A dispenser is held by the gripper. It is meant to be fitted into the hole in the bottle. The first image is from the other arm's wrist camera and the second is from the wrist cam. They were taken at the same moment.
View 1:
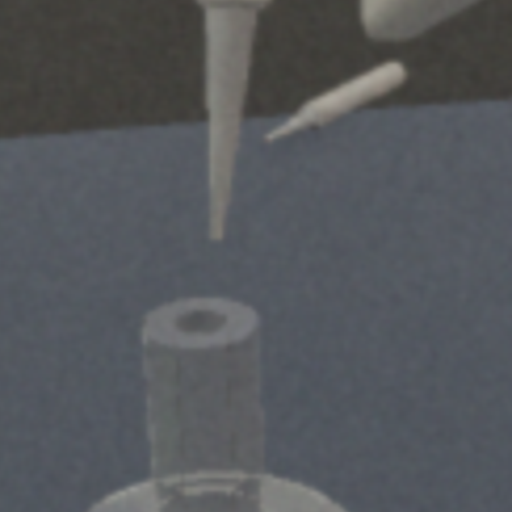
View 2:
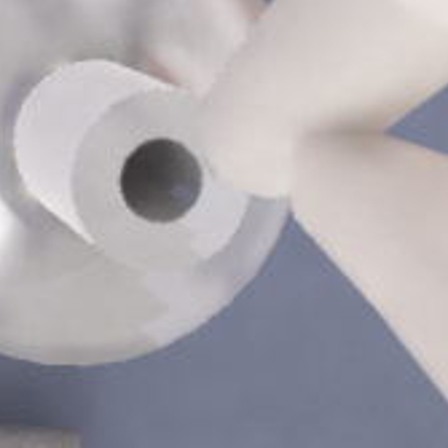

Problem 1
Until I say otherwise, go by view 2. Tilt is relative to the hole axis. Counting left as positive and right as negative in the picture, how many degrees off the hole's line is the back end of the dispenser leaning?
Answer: 6.6°

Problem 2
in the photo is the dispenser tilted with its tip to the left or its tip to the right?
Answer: right

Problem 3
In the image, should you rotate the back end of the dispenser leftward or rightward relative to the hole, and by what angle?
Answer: Rightward, 6.6°

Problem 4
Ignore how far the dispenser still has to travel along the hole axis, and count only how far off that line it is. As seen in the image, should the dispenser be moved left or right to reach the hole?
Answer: Left

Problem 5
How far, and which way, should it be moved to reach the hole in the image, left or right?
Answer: 2 mm left

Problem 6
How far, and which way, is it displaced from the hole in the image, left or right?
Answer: 2 mm right

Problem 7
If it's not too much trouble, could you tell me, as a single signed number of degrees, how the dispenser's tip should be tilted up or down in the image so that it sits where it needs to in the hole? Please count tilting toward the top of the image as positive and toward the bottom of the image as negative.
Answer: +13.6°

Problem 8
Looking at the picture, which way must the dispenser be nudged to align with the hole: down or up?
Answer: Down

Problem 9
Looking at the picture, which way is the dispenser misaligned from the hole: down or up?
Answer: Up
